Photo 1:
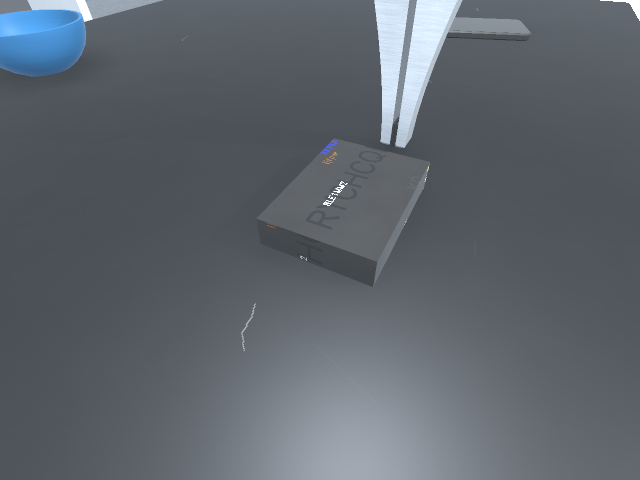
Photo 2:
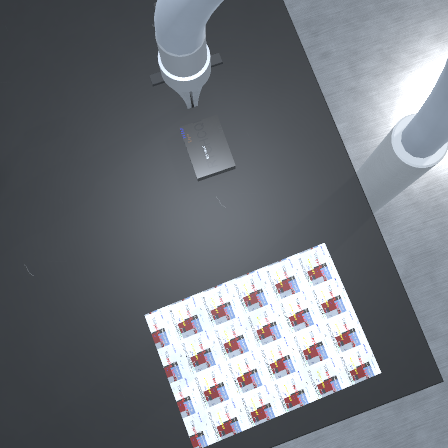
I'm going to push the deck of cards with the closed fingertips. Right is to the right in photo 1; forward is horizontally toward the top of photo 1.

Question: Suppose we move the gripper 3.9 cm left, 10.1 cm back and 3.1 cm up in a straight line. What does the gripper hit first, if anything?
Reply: The deck of cards
